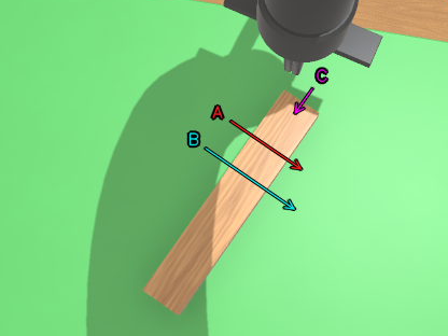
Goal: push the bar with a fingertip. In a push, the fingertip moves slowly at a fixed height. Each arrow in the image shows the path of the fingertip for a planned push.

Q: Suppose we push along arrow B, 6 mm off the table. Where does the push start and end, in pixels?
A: From (205, 148) to (293, 208)

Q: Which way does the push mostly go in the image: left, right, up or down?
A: right

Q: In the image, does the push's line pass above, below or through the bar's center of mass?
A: Above it

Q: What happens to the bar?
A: It slides, and turns clockwise by about 35° (seen from above).
